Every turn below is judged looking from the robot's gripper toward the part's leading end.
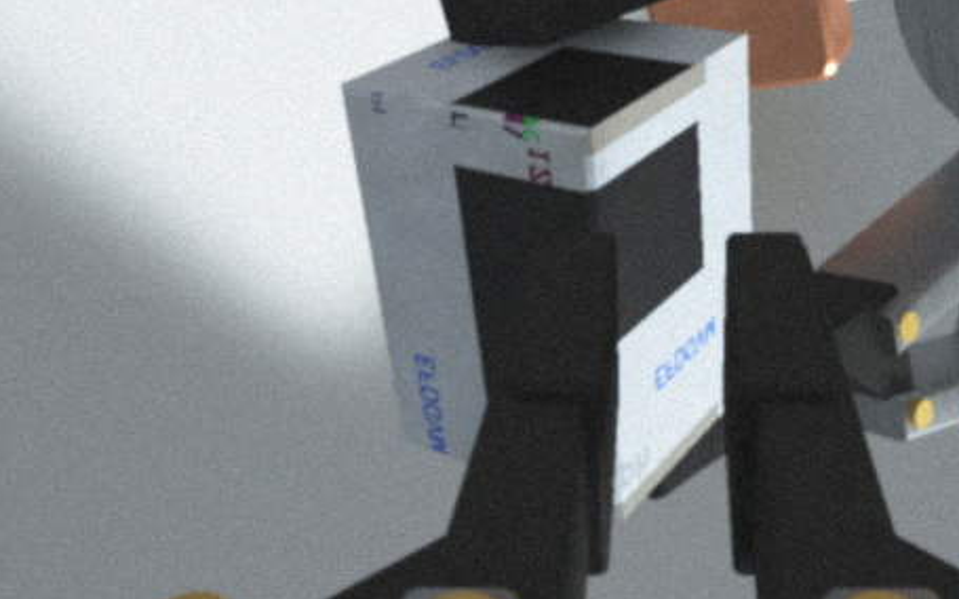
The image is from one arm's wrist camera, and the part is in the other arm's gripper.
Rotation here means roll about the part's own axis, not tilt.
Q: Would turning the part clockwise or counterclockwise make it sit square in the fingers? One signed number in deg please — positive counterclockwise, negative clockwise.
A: -11
